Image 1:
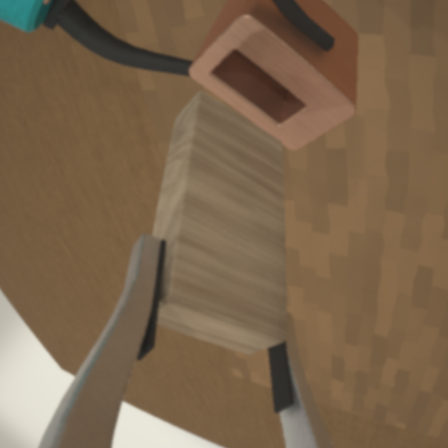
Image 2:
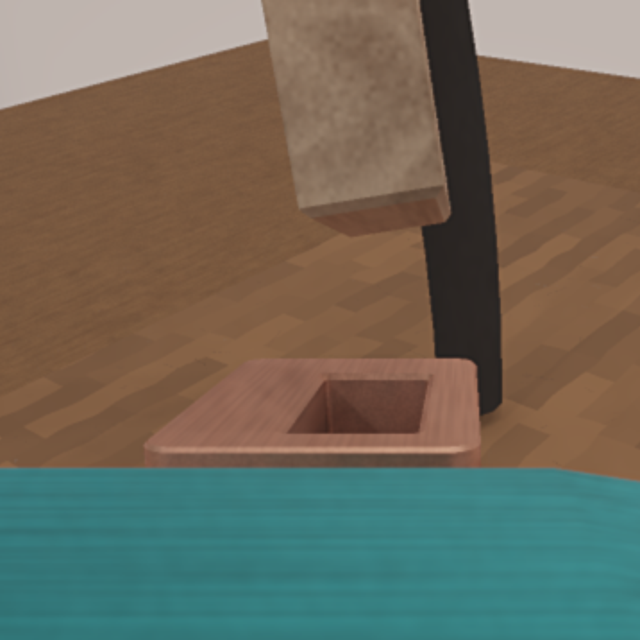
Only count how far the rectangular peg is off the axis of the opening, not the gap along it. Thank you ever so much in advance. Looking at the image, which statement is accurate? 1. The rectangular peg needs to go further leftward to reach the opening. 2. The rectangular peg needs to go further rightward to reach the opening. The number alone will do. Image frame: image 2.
1
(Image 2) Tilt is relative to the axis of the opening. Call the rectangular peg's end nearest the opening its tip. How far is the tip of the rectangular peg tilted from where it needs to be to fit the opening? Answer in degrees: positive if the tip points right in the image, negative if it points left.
+8°
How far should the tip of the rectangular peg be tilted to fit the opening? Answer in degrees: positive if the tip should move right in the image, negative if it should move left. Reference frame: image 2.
-8°
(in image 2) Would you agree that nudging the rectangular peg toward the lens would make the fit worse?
Yes
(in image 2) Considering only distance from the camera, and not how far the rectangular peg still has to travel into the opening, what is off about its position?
It is too close to the camera
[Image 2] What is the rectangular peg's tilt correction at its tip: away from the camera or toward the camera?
The tip needs 7° away from the camera.
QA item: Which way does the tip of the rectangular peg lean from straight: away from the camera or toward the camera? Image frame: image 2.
The tip leans 7° toward the camera.
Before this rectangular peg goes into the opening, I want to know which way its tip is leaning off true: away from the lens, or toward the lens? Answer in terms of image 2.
Toward the lens
